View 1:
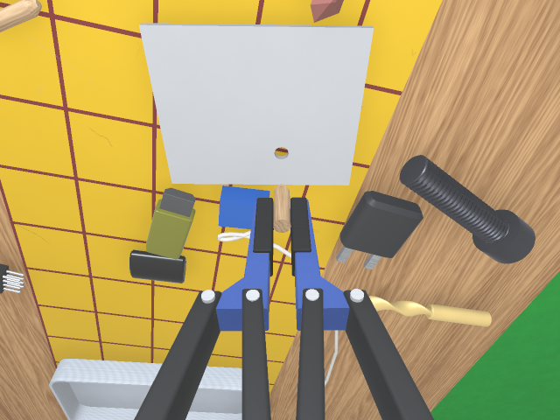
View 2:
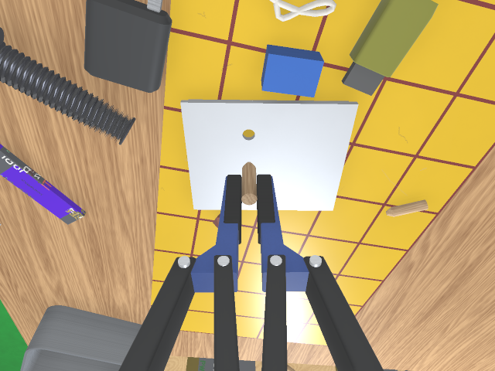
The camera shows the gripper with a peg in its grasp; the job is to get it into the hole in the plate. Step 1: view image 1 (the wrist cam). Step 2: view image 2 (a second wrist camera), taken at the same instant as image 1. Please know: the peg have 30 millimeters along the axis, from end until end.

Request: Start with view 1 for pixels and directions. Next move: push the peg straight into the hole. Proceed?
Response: Yes. It's lined up and straight, so guide it straight in.

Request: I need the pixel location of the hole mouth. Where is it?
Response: [281, 153]

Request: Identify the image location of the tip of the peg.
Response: [281, 186]

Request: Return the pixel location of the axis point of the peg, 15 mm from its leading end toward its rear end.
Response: [281, 205]

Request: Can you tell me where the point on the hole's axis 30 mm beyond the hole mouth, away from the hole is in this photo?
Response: [281, 184]

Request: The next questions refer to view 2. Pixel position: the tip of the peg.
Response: [249, 164]

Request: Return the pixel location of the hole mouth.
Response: [248, 134]

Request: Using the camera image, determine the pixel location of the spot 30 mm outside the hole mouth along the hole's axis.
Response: [248, 162]

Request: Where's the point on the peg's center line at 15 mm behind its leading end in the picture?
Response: [249, 180]

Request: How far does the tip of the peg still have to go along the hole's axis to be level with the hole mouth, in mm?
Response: 32.1 mm

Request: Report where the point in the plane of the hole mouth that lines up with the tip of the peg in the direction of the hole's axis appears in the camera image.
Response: [248, 134]

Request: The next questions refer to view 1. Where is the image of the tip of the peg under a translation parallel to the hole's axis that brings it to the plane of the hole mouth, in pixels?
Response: [281, 153]

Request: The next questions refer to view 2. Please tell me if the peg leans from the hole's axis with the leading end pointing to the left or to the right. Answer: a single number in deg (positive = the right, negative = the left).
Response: 0
